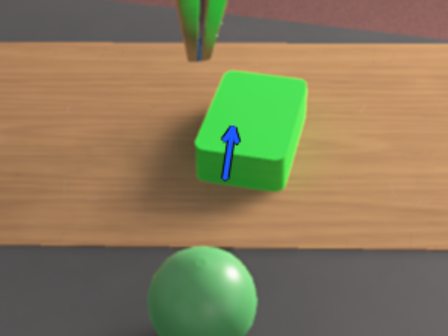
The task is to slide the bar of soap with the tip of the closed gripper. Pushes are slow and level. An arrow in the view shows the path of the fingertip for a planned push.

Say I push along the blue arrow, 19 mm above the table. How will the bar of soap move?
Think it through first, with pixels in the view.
The push goes from (225, 177) to (232, 128).
In the view, it goes mostly up.
The center of mass is at (253, 128). Projected to the push's height, it's at (253, 119).
The push's line passes left of the center of mass.
Pushing up, left of the center of mass, turns it clockwise.
Answer: It slides, and turns clockwise by about 5° (seen from above).
